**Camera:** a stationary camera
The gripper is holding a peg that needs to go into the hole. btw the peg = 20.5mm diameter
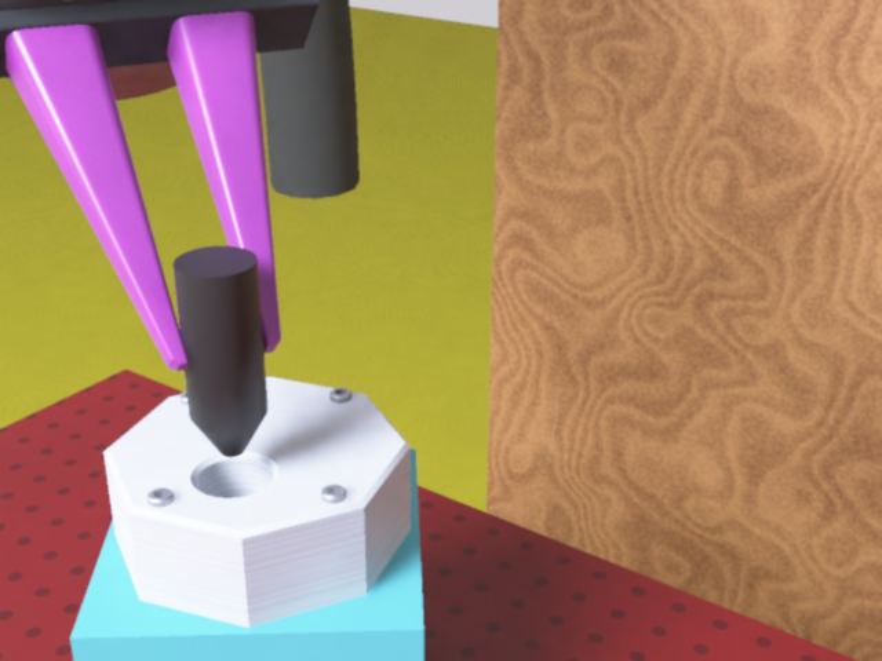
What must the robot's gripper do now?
It's lined up and straight, so guide it straight in.
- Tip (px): [232, 451]
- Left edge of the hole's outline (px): [195, 478]
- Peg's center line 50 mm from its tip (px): [216, 278]
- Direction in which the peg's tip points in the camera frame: [0.00, 0.90, 0.44]
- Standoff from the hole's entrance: 7 mm
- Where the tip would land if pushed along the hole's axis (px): [234, 474]
